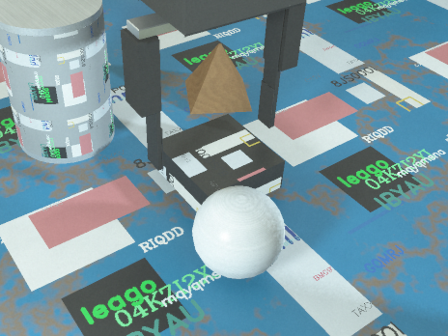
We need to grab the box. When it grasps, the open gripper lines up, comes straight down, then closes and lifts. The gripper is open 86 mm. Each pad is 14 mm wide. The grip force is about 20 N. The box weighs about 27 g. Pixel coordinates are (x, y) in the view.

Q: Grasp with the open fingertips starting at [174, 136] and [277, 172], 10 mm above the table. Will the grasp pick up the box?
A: No
